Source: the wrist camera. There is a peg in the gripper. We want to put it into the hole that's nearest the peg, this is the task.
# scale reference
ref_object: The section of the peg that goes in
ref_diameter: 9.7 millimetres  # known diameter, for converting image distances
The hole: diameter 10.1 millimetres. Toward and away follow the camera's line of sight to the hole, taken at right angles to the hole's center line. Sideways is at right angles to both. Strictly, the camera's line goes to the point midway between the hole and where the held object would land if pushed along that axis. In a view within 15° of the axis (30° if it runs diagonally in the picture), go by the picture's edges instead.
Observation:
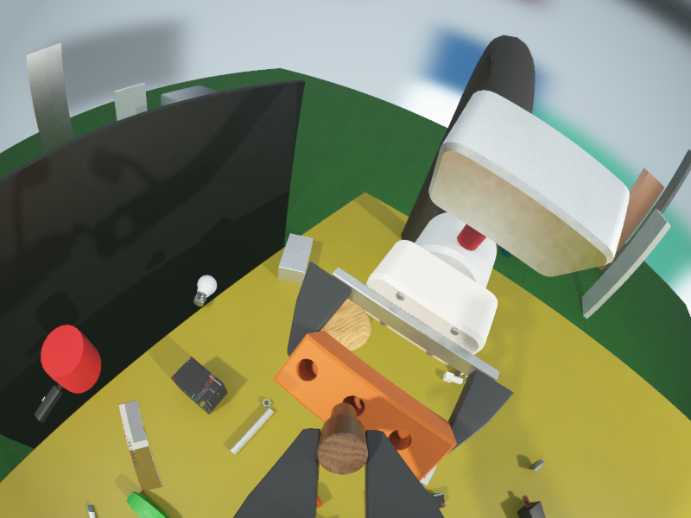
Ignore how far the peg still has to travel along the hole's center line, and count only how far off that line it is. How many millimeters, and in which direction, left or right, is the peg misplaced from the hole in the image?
1.8 mm, left
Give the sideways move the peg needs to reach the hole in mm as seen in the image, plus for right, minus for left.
+1.8 mm
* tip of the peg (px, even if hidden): (343, 413)
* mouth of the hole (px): (352, 406)
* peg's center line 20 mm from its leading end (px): (343, 433)
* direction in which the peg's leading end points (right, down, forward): [0.00, 0.17, 0.99]
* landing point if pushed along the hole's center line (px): (348, 406)
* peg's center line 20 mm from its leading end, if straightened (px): (330, 432)
